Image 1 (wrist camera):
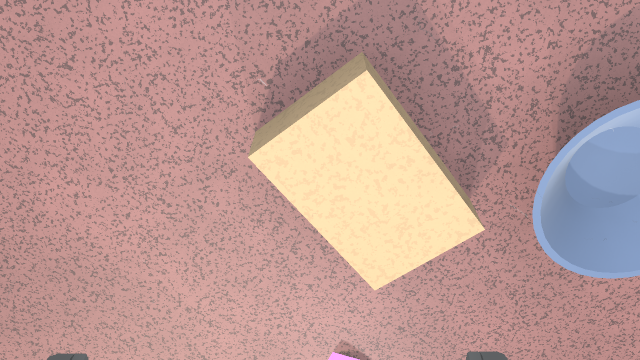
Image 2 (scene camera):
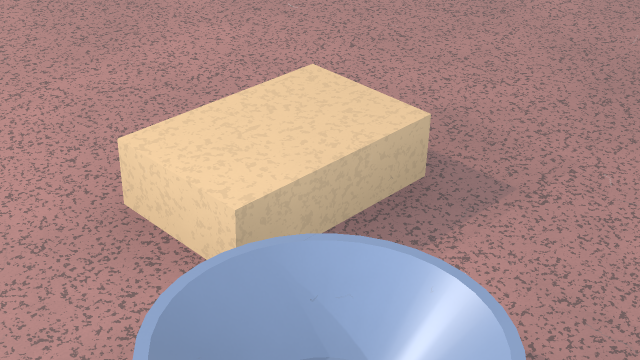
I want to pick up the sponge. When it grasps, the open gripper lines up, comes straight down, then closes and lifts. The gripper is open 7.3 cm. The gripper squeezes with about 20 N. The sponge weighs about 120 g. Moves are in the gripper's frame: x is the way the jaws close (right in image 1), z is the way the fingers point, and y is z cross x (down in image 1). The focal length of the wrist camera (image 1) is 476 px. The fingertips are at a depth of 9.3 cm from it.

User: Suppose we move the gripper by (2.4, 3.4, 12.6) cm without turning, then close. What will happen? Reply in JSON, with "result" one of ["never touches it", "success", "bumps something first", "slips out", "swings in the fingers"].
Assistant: {"result": "bumps something first"}

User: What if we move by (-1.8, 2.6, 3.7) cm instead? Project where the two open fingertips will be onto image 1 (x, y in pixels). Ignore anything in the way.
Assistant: (107, 315) and (358, 313)

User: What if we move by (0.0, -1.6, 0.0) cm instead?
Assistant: (66, 296) and (477, 294)
